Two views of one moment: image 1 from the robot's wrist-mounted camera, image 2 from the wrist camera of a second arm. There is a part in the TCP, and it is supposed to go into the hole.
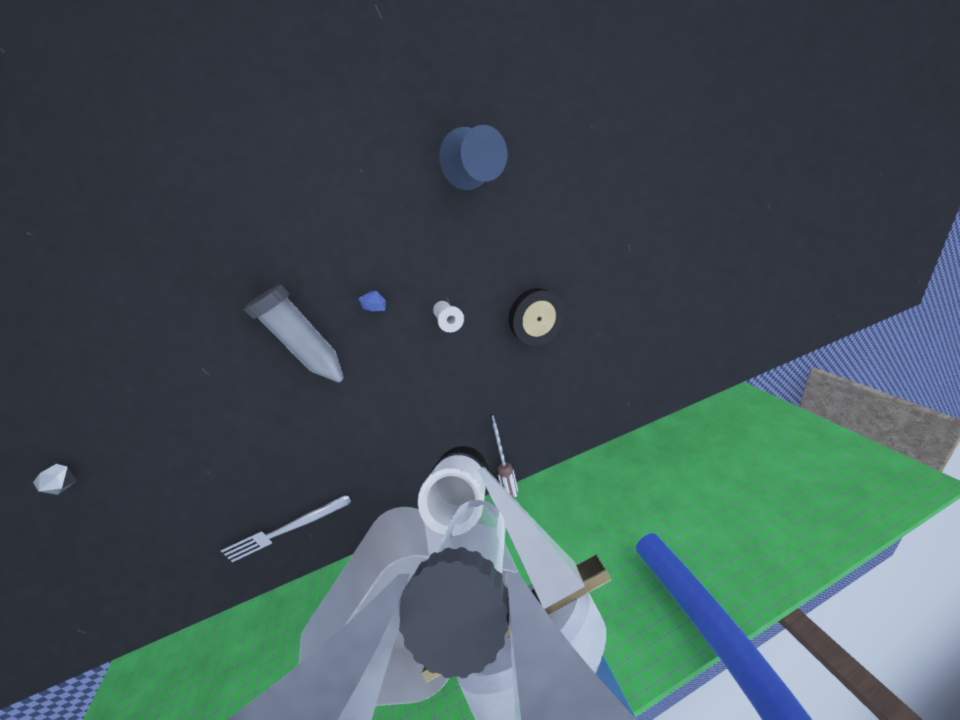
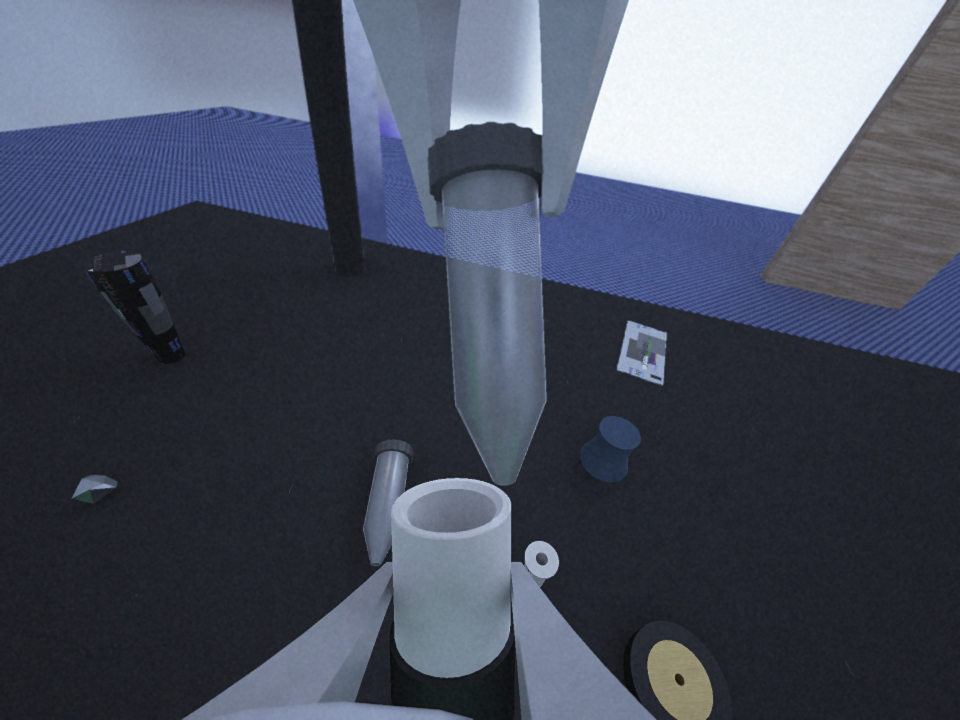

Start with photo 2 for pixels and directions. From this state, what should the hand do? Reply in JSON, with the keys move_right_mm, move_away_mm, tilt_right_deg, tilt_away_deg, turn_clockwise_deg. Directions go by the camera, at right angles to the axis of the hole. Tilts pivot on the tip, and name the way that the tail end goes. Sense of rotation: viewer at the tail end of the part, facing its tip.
{"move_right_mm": -15.1, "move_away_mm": 9.7, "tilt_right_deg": 3, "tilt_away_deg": -1, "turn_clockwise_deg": 0}
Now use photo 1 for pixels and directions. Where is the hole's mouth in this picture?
[450, 502]
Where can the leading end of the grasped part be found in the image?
[482, 510]
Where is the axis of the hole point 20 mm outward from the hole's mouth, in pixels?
[445, 515]
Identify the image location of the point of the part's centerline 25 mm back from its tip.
[477, 530]
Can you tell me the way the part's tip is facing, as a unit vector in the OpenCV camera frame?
[0.08, 0.08, 0.99]
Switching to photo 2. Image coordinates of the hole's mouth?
[452, 503]
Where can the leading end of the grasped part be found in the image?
[504, 480]
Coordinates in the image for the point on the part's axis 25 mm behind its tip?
[499, 390]
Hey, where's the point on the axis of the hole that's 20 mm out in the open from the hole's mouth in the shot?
[451, 438]
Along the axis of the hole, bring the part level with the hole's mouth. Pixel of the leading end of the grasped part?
[504, 519]
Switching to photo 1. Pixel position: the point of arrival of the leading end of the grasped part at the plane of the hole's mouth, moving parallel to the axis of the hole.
[483, 503]
